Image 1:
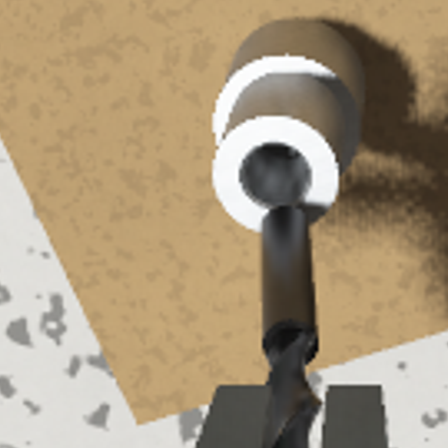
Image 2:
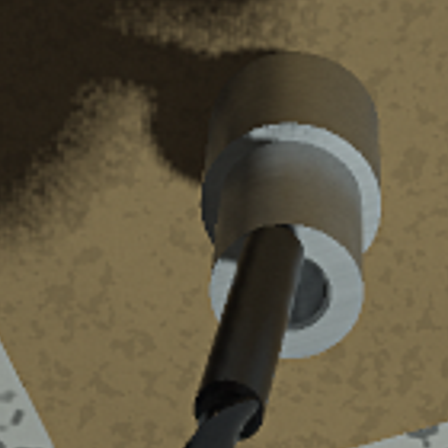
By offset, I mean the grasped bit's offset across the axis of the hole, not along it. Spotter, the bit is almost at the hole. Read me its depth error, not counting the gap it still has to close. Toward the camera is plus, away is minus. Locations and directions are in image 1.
-5 mm
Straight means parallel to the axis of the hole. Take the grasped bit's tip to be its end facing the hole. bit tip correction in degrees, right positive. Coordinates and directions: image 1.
6
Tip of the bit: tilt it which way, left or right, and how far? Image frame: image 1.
6° to the right
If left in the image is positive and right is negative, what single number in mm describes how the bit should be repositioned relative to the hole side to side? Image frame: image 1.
+2 mm
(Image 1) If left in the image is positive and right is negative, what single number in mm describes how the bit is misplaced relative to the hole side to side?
-2 mm
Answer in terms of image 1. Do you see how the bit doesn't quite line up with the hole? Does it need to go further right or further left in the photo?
It needs to go further left.
